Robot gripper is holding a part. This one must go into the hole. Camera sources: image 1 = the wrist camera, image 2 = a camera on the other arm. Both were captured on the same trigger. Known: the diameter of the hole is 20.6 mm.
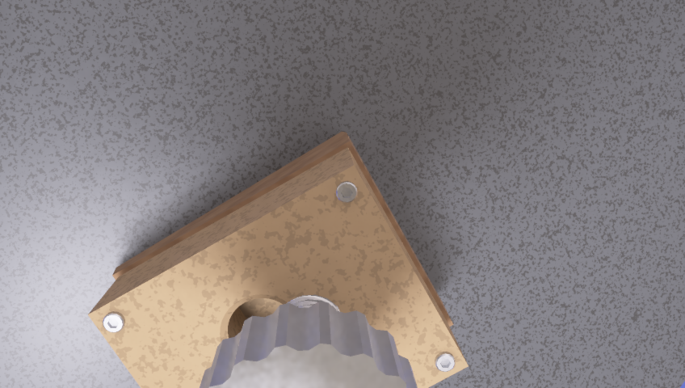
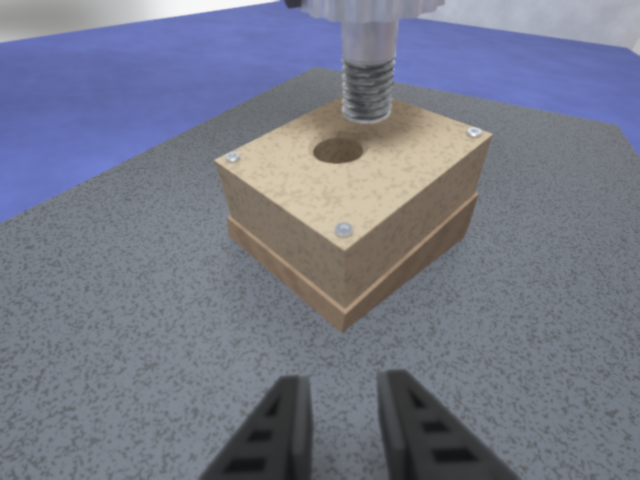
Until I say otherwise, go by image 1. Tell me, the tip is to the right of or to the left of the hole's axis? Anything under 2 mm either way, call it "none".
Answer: Right
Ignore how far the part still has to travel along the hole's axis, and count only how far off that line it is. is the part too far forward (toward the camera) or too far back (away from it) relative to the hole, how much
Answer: too far forward, 7.6 mm
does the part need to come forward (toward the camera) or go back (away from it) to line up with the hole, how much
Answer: back, 7.6 mm
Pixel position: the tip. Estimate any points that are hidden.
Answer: (309,326)
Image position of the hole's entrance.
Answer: (262,333)
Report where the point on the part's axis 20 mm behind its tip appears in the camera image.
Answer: (309,359)
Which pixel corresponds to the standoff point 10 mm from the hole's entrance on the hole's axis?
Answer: (259,349)
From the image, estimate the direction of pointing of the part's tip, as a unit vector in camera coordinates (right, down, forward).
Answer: [-0.06, -0.24, 0.97]
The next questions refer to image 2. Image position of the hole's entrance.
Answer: (337,146)
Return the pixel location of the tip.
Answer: (366,113)
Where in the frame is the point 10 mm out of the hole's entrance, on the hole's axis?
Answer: (337,124)
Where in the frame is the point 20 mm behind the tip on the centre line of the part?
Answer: (368,62)
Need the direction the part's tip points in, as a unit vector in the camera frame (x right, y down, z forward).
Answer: [0.06, 0.71, 0.71]
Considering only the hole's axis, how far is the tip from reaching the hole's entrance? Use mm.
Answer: 9.0 mm
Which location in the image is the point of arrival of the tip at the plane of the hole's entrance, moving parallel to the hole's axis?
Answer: (365,133)
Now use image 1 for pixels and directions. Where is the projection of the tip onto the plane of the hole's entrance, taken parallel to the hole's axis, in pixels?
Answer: (309,313)
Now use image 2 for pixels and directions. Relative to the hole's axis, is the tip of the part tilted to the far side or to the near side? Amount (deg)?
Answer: 0 deg
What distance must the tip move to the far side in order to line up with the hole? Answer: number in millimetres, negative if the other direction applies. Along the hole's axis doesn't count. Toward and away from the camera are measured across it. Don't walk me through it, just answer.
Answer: -10.3
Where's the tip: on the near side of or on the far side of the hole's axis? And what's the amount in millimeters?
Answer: 10.3 mm to the far side
